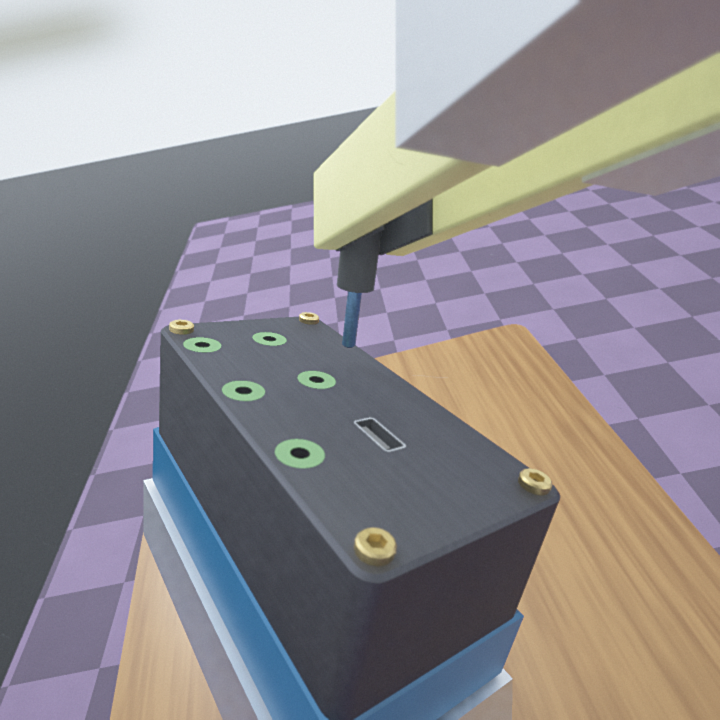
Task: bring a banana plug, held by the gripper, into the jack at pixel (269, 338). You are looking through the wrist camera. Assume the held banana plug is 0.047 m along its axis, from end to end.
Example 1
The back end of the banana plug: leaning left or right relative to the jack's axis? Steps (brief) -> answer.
Tip at [348, 346]
20 mm back along its center line: [356, 279]
If it were straight, that would be at [360, 279]
The difference has a component of 3.9 px left
At about 3.63 px/mm, that's 3.9 / 3.63 = 1.1 mm
Its back end leans asin(1.1 / 20) = 3° that way, so its tip points right
Answer: left
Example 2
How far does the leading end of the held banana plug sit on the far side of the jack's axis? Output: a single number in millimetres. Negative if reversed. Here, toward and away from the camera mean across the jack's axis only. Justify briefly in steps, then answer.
Tip at [348, 346], jack at [269, 338]
Gap along the axis ≈ 5.2 mm
Pushed straight in, it lands at [345, 362]
Its miss has a component of 12.7 px toward the camera
Scale that way ≈ 1.31 px/mm
Offset = 12.7 / 1.31 = 9.7 mm
Answer: -9.7
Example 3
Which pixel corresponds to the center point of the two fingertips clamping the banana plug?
[359, 216]
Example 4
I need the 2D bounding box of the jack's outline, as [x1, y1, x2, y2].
[262, 336, 276, 341]
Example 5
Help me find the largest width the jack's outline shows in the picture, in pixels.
14 px
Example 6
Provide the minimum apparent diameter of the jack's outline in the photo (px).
5 px
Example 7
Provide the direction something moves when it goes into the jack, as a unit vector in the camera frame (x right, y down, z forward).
[-0.17, 0.90, 0.39]
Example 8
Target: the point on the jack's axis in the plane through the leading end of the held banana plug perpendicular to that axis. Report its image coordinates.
[271, 322]
